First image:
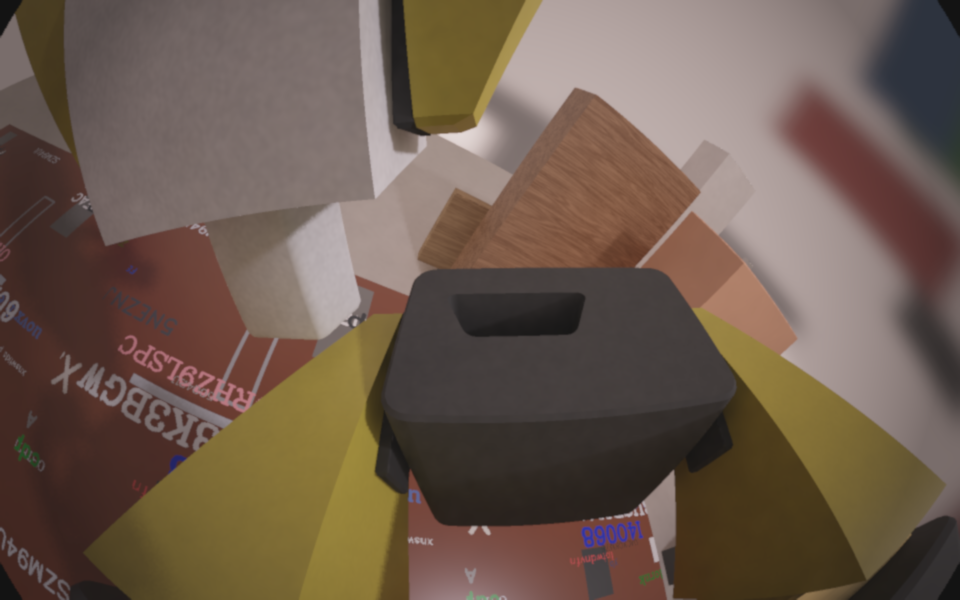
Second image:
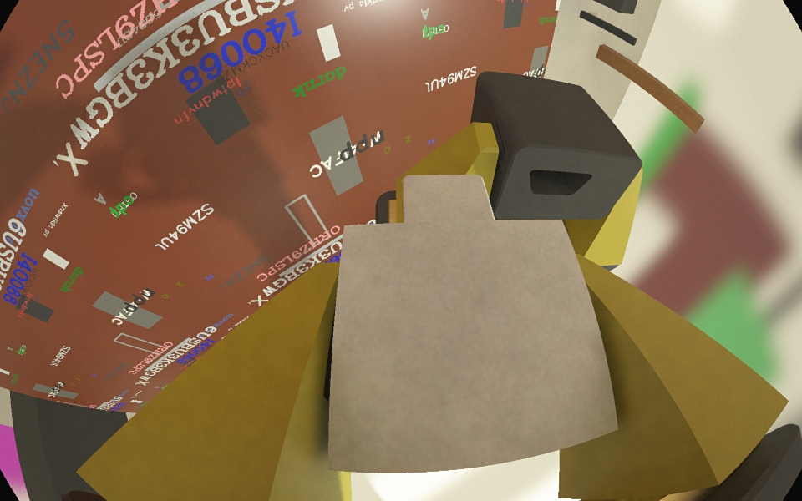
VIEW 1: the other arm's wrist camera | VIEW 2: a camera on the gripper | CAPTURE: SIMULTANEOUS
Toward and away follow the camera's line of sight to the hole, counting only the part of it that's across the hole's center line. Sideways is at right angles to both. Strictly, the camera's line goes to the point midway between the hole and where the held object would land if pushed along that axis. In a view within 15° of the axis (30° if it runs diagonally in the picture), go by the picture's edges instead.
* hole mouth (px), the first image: (519, 312)
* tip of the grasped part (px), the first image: (295, 320)
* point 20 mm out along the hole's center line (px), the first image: (525, 160)
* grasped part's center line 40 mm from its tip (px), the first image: (230, 25)
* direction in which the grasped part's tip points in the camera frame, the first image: [0.02, 0.82, 0.57]
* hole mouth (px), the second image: (558, 183)
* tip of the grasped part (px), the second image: (441, 186)
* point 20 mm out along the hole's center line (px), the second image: (584, 248)
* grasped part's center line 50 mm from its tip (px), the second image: (469, 412)
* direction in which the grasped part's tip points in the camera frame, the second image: [-0.02, -0.84, 0.54]
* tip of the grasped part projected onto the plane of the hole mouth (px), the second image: (441, 185)
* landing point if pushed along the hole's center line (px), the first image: (296, 322)
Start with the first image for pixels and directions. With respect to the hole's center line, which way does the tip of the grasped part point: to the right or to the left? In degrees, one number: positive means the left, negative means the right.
1
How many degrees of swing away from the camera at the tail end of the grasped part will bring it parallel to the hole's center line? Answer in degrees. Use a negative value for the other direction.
-2
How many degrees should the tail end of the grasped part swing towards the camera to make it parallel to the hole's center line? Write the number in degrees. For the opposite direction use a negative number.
2
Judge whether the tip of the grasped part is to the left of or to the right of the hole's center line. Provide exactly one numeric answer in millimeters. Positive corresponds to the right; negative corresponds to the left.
-30.4
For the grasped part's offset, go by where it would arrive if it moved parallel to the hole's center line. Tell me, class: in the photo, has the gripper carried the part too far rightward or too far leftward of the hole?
It has carried it too far leftward.
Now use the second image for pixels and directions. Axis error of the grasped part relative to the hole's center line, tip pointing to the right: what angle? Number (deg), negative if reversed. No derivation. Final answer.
-1
